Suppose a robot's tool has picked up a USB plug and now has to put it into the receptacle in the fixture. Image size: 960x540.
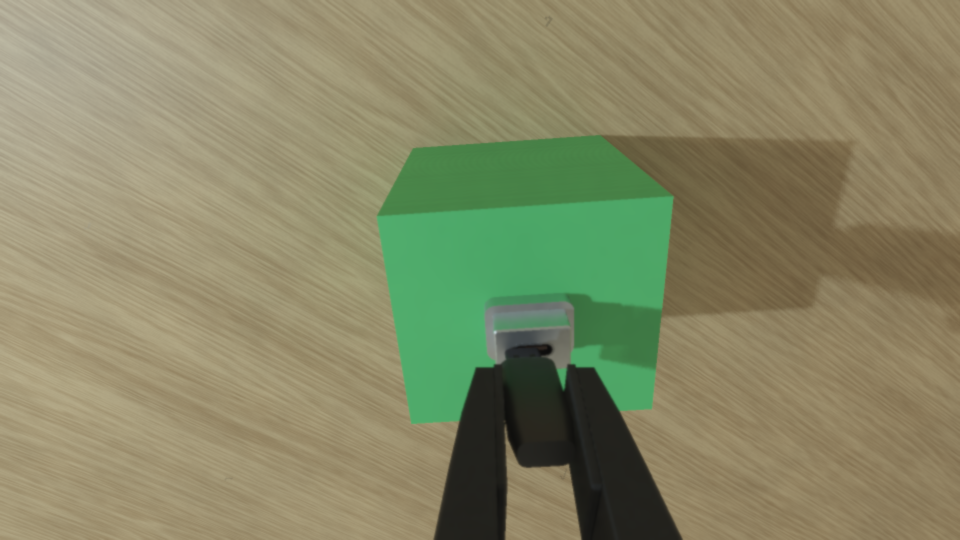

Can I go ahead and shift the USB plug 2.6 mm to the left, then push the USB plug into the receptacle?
Not yet. That move goes the wrong way. Tilt the USB plug's tail end 2.9° to the left, pivoting on its tip. Twist it 3.8° anticlockwise, as seen from its tail end. Move the USB plug 2.6 mm to the right. Then guide it straight in.
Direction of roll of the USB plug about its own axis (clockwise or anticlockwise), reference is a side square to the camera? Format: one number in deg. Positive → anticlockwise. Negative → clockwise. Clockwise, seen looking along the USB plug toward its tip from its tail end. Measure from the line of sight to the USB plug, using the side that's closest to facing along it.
-12.7
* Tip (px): (522, 352)
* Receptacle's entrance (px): (533, 350)
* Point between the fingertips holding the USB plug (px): (532, 390)
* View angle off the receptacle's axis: 35.3°
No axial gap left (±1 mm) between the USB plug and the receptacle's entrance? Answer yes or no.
Yes
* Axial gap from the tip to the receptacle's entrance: 0.4 mm
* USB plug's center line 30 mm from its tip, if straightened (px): (536, 450)
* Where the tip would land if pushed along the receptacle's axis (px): (522, 351)
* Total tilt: 3.0°
